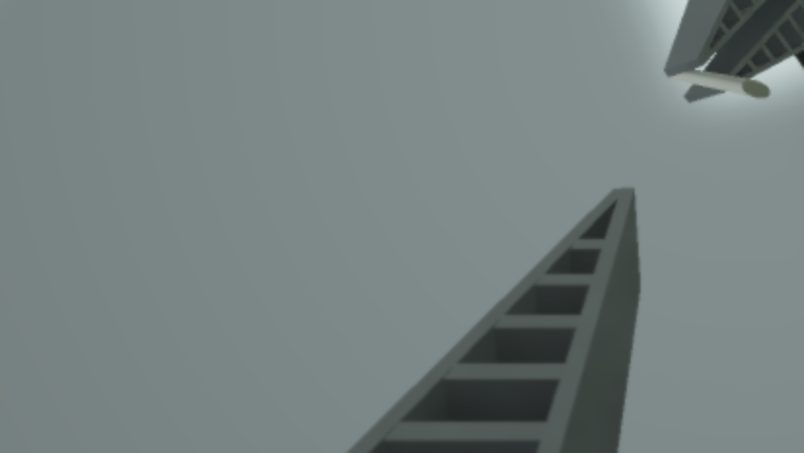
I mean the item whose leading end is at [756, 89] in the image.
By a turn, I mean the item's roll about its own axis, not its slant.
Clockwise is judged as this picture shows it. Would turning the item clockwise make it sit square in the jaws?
yes
